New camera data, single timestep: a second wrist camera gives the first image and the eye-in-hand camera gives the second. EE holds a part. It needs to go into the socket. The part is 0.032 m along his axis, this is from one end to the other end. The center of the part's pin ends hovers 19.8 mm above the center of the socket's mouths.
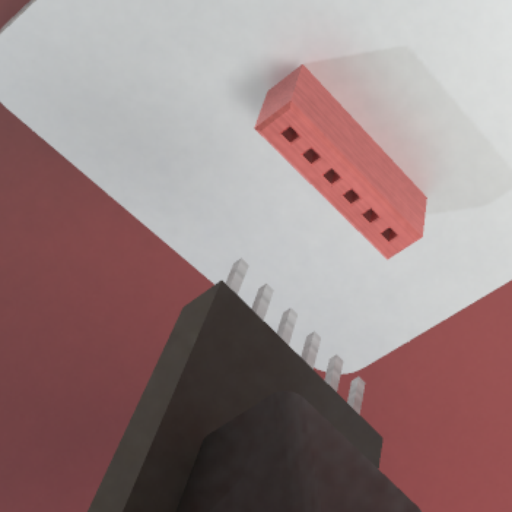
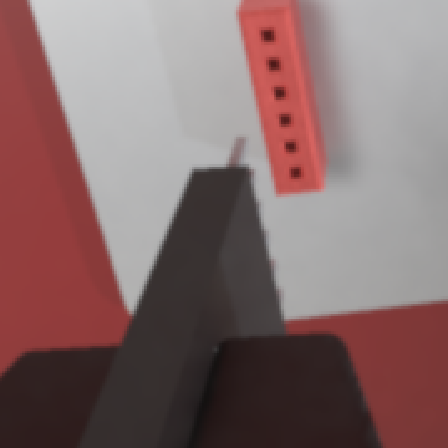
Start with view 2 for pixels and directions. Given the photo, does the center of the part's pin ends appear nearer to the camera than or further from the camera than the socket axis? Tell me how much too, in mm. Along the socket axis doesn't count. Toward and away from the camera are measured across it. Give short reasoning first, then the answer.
View 2: tip at (261, 220), socket at (281, 107)
View 1: tip at (302, 325), socket at (341, 187)
Let g be the gap along the axis, d the offset away from view 2's camera, and s the offset to the right in view 2
s ≈ 0.2 mm
In view 2 it looks 8.1 mm out along the axis: 0.37 g + 0.93 d = 8.1
In view 1 it looks 10.5 mm out along the axis: 0.55 g - 0.71 d + 0.44 s = 10.5
Solving: g = 19.9 mm, d = 0.8 mm
=> Further, 0.8 mm

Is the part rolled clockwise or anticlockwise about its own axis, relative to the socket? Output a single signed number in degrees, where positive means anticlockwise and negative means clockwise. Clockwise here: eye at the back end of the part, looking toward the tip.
-1

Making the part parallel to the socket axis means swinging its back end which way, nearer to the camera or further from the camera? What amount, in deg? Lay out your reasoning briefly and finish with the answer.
Tip at (261, 220)
10 mm back along its center line: (237, 305)
If it were straight, that would be at (246, 292)
The difference has a component of 15.2 px further from the camera
At about 13.33 px/mm, that's 15.2 / 13.33 = 1.1 mm
Its back end leans asin(1.1 / 10) = 6° that way, so its tip points nearer to the camera
=> Nearer, 6°

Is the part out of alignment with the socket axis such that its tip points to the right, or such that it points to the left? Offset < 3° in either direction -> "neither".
neither
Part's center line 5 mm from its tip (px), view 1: (291, 364)
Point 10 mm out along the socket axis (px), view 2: (271, 154)
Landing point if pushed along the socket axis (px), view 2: (283, 116)
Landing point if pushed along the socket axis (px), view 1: (335, 181)

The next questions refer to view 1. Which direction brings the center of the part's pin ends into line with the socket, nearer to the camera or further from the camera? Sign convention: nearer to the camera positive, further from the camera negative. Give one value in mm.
-0.5
